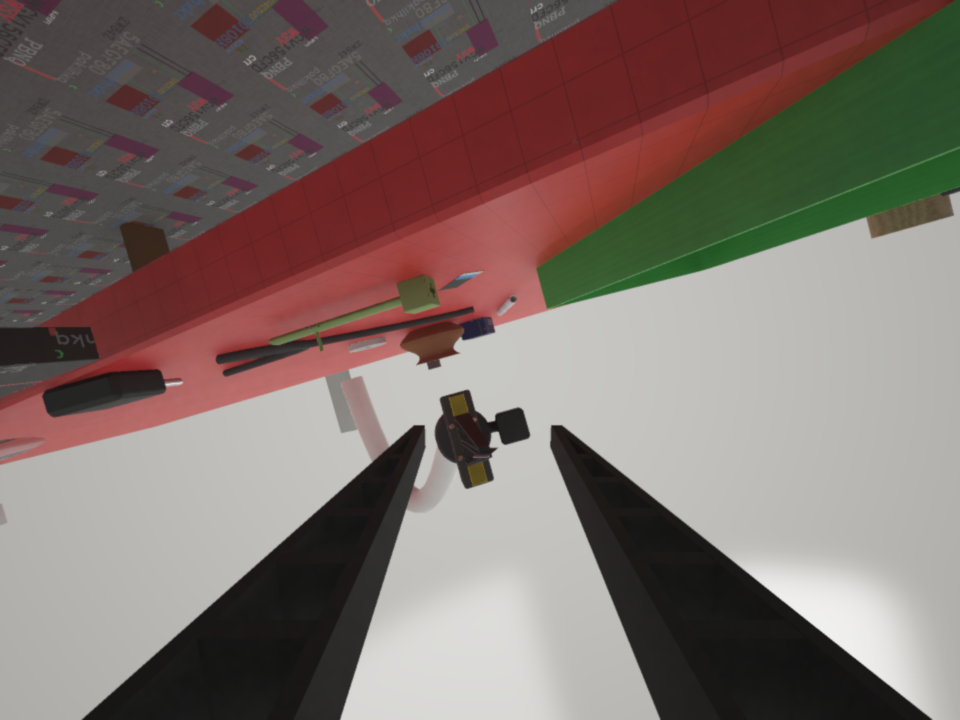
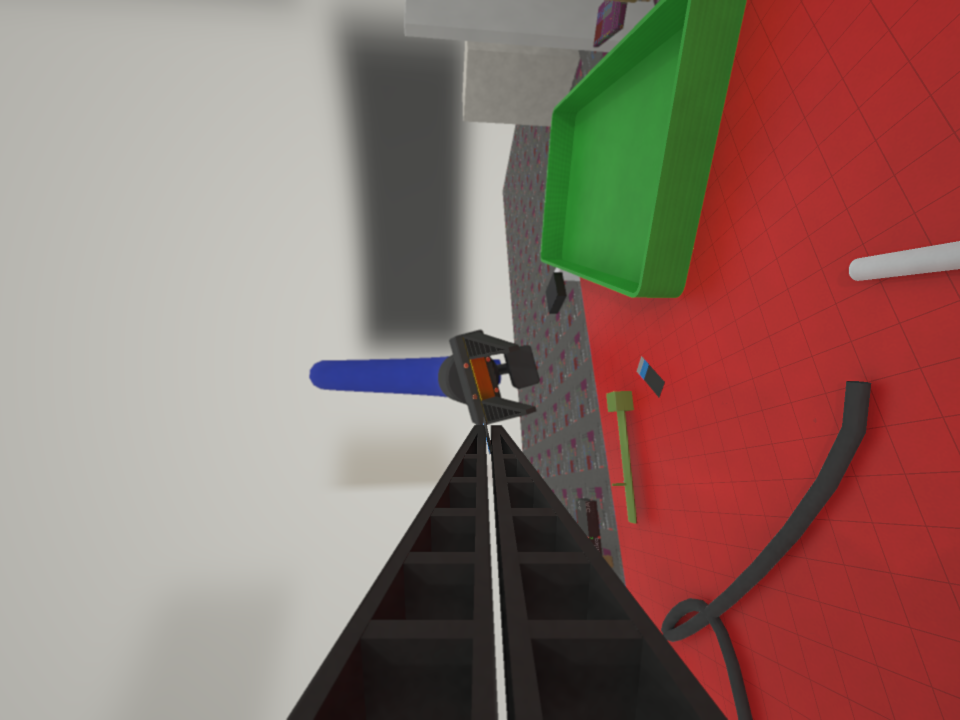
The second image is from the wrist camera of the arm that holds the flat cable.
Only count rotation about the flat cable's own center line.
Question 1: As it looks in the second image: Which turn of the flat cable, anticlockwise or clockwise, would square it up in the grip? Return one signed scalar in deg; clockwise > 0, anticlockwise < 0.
12
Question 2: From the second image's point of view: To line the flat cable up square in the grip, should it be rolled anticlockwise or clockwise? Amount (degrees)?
12 degrees clockwise
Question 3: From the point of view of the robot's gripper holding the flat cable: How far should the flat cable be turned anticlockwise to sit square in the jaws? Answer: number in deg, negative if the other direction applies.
-12
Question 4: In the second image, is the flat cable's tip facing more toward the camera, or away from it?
Away
